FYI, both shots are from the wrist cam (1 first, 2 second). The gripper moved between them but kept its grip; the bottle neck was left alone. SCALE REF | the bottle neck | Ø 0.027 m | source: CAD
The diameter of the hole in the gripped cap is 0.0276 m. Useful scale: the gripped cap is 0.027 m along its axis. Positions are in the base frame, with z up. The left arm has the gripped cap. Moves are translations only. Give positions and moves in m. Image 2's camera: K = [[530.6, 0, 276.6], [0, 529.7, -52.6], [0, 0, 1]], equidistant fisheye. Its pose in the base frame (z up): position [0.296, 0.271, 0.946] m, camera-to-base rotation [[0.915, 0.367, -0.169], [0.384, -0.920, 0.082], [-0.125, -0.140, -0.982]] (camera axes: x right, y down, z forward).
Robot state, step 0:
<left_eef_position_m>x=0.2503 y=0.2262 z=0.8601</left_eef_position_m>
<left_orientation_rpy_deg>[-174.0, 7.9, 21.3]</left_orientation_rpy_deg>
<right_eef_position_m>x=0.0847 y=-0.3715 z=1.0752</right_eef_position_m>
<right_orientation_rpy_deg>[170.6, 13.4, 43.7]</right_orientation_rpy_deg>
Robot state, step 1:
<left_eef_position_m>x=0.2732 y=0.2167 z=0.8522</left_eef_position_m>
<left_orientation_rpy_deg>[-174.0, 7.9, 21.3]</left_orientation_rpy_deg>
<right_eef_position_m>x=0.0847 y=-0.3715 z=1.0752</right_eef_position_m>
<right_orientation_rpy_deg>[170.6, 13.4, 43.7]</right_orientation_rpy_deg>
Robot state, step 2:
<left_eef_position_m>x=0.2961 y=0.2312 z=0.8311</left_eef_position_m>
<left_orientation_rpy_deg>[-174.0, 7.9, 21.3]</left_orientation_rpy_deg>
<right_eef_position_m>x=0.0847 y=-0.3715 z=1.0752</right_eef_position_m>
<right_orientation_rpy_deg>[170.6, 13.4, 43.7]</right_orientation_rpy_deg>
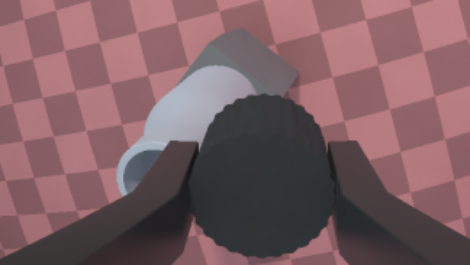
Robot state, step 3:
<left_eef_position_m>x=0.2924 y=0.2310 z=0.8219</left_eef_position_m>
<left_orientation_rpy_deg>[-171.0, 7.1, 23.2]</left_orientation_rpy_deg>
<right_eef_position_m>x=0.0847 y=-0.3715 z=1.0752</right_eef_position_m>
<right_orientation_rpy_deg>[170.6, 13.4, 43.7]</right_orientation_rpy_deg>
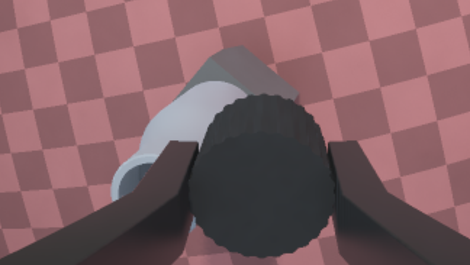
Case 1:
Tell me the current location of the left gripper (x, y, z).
x=0.2924 y=0.2310 z=0.8219
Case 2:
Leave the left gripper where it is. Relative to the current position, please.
x=0.0000 y=0.0000 z=0.0000
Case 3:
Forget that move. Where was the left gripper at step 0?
x=0.2503 y=0.2262 z=0.8601
